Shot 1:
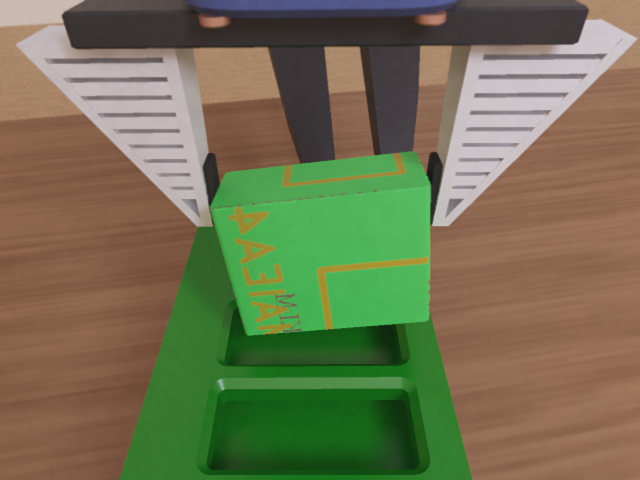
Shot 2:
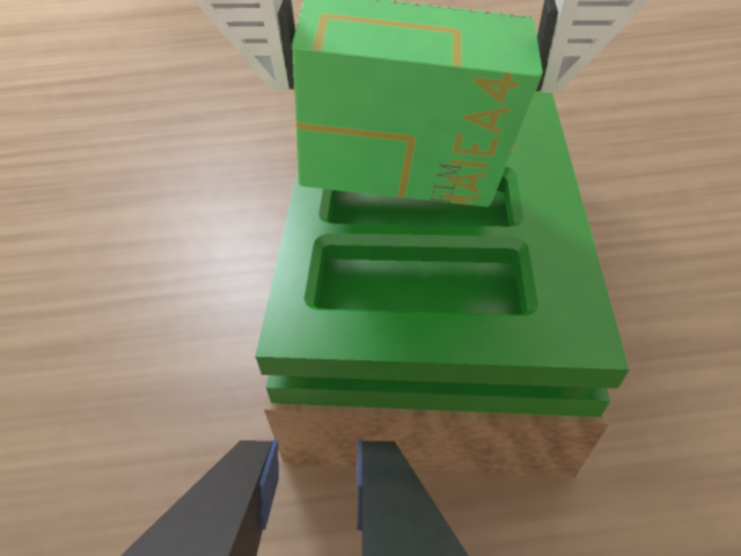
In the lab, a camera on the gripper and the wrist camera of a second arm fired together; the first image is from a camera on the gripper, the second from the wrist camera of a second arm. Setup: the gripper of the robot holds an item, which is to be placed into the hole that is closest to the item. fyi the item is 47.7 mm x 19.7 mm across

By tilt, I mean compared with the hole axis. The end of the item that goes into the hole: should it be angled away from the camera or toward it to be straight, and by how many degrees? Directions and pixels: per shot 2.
Toward the camera, 7.2°
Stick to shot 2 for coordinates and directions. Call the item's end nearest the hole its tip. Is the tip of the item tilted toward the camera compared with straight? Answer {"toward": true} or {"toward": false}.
{"toward": false}
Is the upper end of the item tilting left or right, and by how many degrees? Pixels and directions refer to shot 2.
Right, 6.8 degrees
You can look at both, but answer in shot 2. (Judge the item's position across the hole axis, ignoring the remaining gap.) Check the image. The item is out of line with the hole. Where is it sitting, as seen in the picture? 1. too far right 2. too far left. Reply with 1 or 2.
2
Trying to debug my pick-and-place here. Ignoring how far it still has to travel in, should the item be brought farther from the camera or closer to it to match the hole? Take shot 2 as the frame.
Farther
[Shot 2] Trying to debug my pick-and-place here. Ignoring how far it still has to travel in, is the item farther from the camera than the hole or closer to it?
Closer
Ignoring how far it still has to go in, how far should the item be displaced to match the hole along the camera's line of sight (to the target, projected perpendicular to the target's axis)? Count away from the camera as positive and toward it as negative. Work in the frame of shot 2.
+1.3 mm
